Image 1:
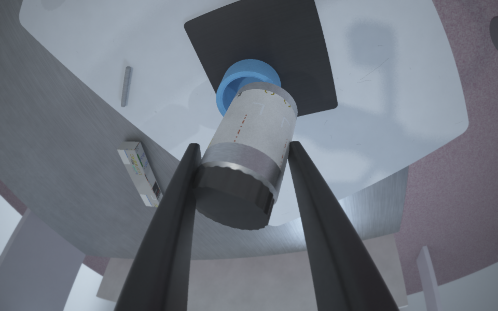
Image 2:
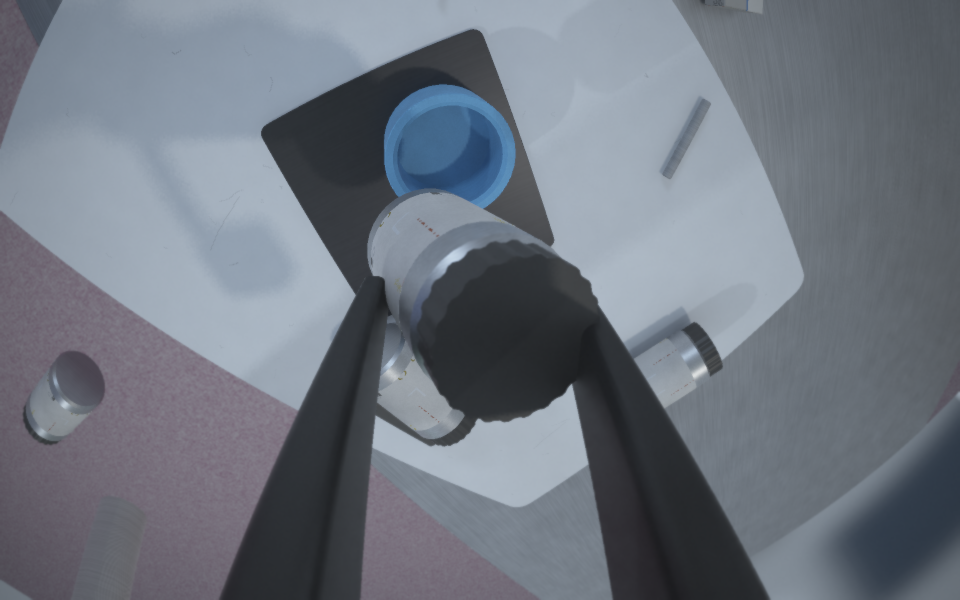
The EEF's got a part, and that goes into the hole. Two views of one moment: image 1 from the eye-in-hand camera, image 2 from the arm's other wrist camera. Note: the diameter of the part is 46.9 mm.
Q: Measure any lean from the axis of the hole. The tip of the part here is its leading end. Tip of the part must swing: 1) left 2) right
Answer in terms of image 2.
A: 2

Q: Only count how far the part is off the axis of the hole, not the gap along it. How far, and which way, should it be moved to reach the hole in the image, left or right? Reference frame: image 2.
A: 22.2 mm right

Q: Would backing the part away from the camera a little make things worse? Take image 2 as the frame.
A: Yes

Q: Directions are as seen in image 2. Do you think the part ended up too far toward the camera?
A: No

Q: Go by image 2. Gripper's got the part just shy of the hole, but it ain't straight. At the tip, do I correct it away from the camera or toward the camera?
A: Toward

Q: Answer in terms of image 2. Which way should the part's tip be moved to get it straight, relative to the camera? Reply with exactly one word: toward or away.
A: toward
